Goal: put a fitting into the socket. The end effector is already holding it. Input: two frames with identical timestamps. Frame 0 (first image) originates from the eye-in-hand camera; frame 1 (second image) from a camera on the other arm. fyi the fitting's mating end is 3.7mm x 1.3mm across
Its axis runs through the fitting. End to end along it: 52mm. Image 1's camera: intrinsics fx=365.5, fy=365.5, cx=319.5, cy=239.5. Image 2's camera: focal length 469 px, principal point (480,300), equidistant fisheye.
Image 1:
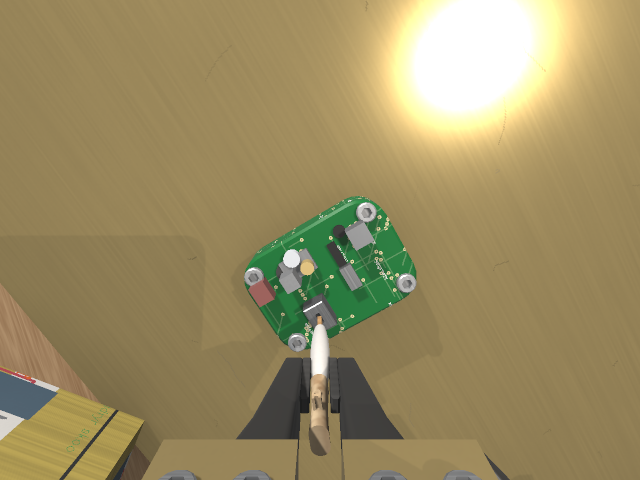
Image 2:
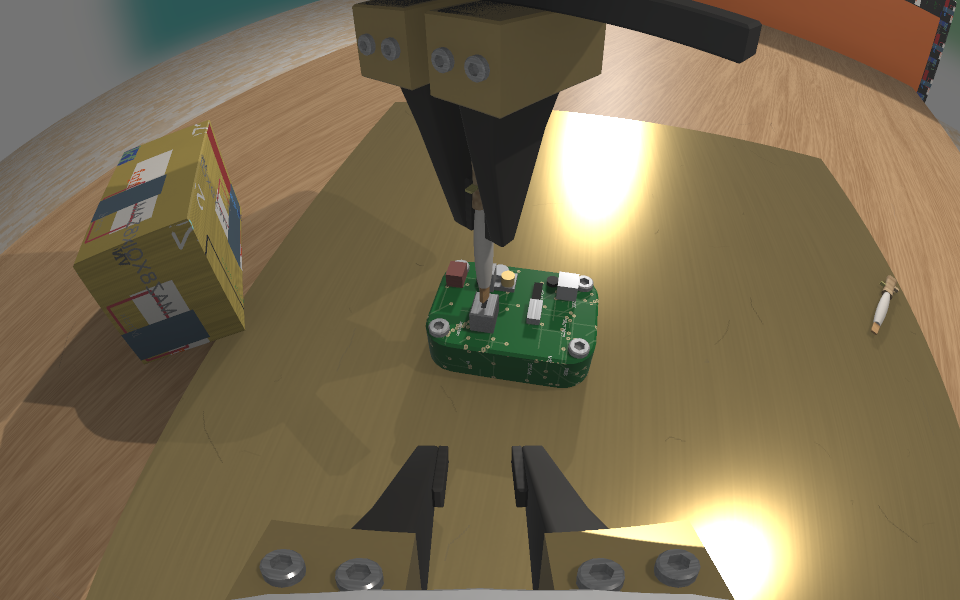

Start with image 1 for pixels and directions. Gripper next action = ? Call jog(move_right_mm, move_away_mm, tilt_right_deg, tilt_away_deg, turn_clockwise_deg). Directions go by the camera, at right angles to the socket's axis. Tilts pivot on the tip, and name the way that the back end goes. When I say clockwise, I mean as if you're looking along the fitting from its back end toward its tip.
jog(-0.1, 0.0, 0, 0, -23)
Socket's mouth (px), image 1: (320,318)
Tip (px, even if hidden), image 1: (320,320)
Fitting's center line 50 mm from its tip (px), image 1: (319,432)
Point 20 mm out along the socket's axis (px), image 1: (319,349)
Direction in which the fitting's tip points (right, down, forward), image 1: [0.00, -0.22, 0.98]
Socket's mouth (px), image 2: (484,303)
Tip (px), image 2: (484,300)
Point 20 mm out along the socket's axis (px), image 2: (483,254)
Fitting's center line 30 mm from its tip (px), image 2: (483,220)
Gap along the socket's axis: 0.15 cm
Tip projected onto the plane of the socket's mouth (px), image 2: (484,303)
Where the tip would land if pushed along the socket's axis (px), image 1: (320,318)
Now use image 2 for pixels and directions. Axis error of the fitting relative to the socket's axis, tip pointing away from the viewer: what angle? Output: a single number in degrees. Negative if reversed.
0
